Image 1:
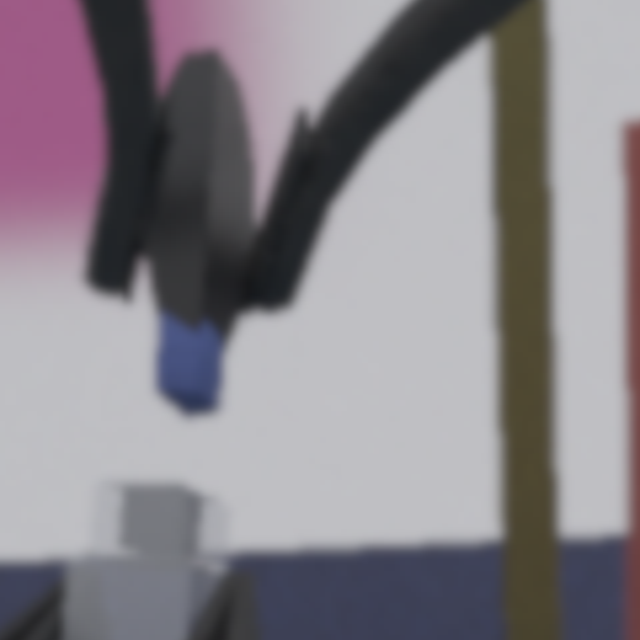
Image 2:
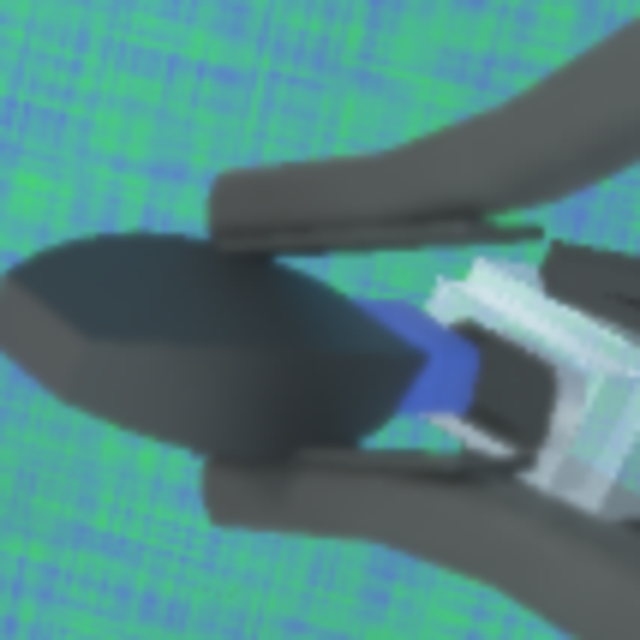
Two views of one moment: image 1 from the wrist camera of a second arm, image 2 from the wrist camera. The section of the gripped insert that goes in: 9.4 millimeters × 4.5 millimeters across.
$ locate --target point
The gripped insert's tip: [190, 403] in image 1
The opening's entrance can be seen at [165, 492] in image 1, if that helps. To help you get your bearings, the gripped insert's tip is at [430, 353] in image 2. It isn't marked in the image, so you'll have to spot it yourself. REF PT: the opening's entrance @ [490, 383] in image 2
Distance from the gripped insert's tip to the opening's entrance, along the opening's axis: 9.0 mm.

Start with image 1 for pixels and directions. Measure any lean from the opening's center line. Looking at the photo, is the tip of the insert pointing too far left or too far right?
It's pointing too far right.

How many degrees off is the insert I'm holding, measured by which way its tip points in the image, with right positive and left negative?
2.0°

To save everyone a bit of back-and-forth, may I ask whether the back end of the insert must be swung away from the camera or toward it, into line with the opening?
Toward

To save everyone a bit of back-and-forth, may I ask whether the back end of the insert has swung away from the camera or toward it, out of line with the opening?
Away
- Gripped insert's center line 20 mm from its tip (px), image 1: [200, 220]
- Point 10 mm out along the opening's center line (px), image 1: [173, 391]
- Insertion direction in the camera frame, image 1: [-0.04, 0.99, -0.13]
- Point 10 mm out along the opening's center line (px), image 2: [426, 379]
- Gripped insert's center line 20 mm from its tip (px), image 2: [242, 345]
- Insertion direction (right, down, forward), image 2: [0.56, -0.01, 0.83]
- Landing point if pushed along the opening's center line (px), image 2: [488, 358]
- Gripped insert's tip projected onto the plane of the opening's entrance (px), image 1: [182, 493]

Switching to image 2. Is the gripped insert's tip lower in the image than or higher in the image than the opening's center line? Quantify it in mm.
1.8 mm higher
